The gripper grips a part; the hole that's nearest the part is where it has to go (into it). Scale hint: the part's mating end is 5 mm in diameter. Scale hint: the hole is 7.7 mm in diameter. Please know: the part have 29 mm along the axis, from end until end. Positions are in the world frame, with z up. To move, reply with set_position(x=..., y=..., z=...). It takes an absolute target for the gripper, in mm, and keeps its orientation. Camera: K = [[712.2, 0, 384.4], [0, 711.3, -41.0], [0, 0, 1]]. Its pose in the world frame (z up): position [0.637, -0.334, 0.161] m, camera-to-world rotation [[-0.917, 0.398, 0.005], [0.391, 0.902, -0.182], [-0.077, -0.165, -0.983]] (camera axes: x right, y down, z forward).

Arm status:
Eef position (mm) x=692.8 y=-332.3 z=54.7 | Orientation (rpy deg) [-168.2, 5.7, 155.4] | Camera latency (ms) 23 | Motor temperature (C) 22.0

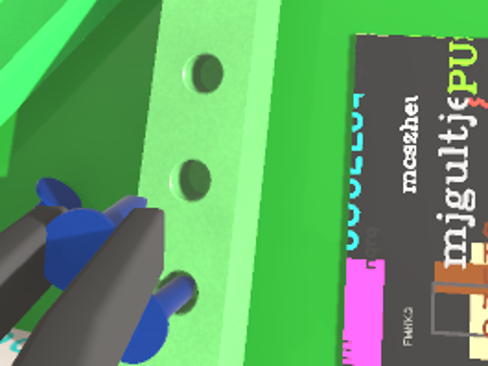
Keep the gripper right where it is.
set_position(x=692.8, y=-332.3, z=54.7)
